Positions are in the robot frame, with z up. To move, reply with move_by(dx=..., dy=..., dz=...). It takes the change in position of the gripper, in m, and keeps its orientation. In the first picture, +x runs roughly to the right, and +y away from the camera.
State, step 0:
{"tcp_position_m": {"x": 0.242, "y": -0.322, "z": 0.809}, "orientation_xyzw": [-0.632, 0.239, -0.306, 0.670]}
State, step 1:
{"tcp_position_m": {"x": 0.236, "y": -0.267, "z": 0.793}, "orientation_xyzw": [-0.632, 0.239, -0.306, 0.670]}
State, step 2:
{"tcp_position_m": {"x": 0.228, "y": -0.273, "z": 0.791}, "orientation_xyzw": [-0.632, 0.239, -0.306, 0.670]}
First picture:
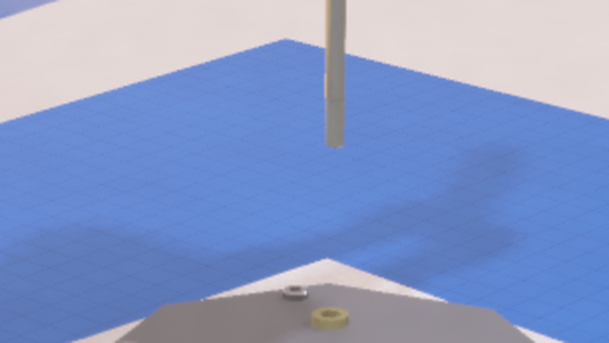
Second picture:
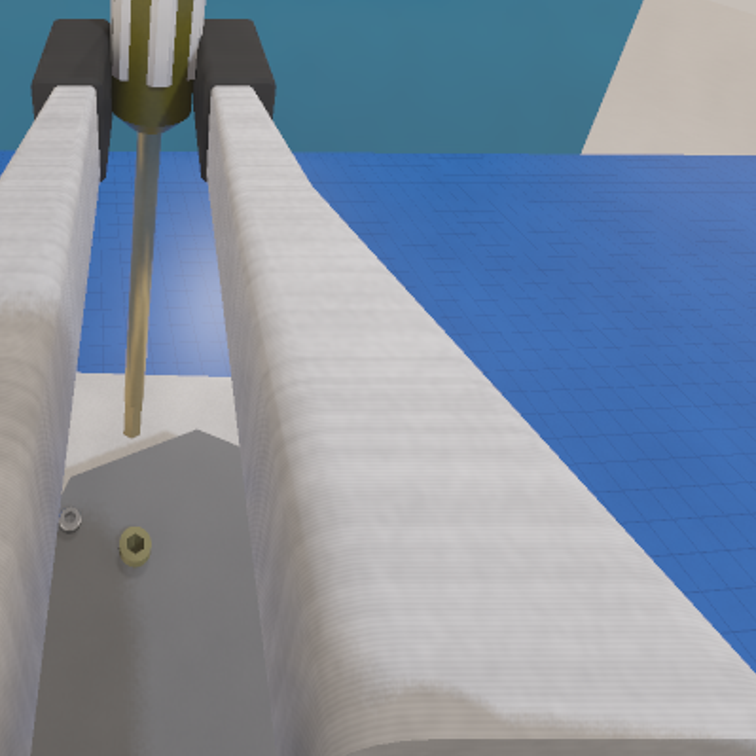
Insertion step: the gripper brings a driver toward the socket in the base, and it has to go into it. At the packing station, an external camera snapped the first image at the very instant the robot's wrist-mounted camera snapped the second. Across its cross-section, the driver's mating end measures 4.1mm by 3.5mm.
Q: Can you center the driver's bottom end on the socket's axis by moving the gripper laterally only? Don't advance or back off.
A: move_by(dx=0.000, dy=-0.004, dz=0.000)
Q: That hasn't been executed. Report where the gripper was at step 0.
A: {"x": 0.242, "y": -0.322, "z": 0.809}
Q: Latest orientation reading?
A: [-0.632, 0.239, -0.306, 0.670]
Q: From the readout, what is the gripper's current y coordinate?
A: -0.273 m
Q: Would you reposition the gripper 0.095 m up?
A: move_by(dx=0.000, dy=0.000, dz=0.095)
